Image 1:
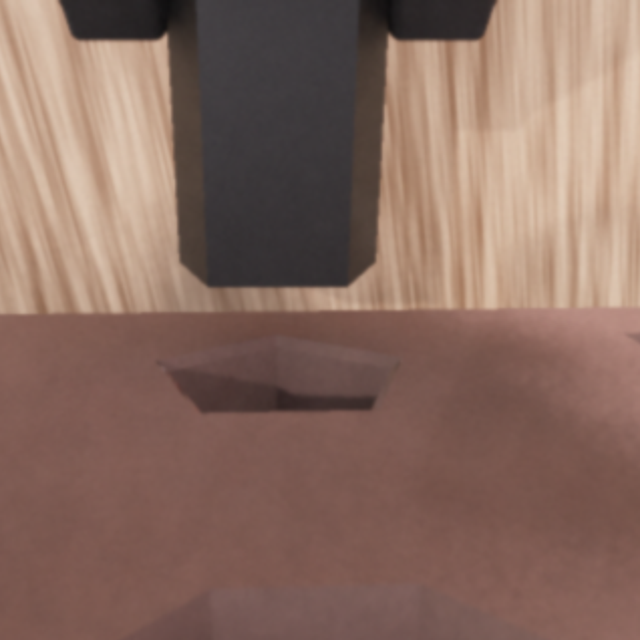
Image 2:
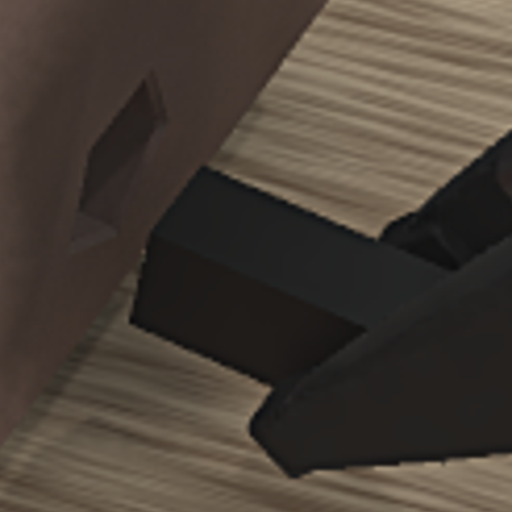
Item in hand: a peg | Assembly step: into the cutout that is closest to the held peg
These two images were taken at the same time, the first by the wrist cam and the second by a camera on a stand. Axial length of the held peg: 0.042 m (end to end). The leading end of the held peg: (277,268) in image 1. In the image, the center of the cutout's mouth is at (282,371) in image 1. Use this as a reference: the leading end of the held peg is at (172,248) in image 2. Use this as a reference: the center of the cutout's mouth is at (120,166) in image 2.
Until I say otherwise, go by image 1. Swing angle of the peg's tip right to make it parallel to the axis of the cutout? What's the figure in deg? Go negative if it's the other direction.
0

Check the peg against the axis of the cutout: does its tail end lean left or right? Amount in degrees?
0 deg

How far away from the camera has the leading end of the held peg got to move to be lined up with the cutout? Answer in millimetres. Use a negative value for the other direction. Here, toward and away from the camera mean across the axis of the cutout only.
-10.7

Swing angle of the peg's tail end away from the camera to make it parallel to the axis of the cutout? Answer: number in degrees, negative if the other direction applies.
0
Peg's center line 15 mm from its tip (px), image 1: (277,106)
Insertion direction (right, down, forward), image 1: [0.00, 0.90, 0.44]
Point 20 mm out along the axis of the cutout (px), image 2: (267,229)
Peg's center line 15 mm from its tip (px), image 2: (281,296)
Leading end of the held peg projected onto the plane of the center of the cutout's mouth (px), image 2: (118,224)
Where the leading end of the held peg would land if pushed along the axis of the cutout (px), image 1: (277,340)
